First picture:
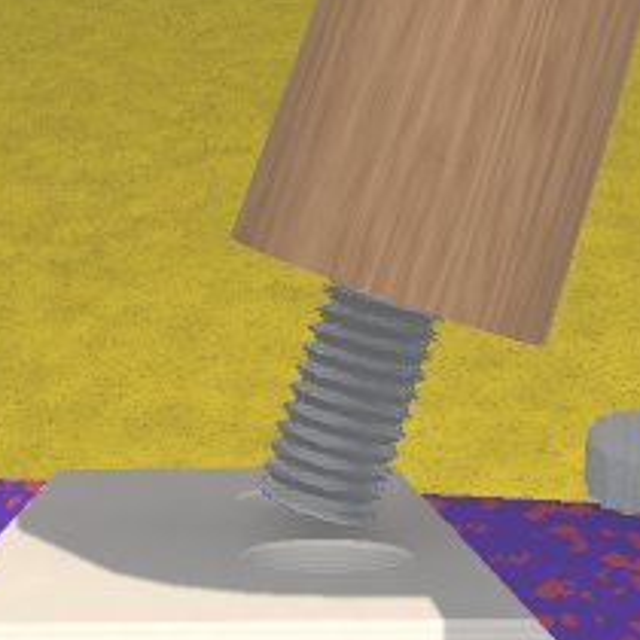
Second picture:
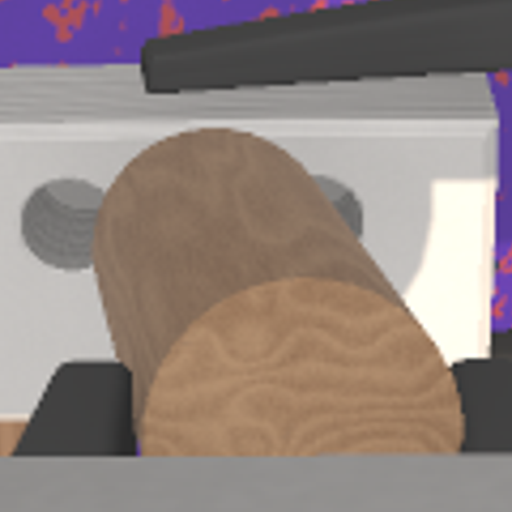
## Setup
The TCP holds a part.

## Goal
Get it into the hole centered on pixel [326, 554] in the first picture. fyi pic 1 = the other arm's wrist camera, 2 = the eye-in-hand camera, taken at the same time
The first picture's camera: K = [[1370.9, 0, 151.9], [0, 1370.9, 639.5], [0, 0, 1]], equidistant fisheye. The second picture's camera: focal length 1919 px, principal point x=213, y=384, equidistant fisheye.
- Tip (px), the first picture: x=314, y=505
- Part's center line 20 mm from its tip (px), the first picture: x=397, y=262
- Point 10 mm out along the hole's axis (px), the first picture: x=326, y=411
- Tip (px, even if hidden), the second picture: x=205, y=231
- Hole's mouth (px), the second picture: x=313, y=224
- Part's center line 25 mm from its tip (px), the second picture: x=218, y=257
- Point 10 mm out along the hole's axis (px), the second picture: x=314, y=262
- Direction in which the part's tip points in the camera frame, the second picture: [-0.05, -0.18, 0.98]
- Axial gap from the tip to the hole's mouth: 1.6 mm
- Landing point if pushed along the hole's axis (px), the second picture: x=206, y=226
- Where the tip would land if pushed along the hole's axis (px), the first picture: x=314, y=525
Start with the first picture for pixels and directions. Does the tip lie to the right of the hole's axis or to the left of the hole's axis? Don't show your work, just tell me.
Left
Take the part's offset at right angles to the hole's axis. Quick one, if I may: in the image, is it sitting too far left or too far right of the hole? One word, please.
left
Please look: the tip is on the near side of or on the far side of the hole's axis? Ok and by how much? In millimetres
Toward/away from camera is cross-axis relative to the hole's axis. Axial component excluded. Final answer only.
12.0 mm to the far side
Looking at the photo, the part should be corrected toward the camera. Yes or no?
Yes
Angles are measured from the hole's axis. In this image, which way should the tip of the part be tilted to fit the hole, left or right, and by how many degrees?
Right, 19 degrees
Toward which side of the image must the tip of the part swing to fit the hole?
Right
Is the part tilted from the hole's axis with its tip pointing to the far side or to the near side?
Far side
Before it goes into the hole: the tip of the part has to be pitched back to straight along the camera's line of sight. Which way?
Toward the lens
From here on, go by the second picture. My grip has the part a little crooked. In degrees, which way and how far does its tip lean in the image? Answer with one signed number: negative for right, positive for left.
5°
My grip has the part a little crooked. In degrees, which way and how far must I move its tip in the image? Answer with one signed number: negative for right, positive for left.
-5°
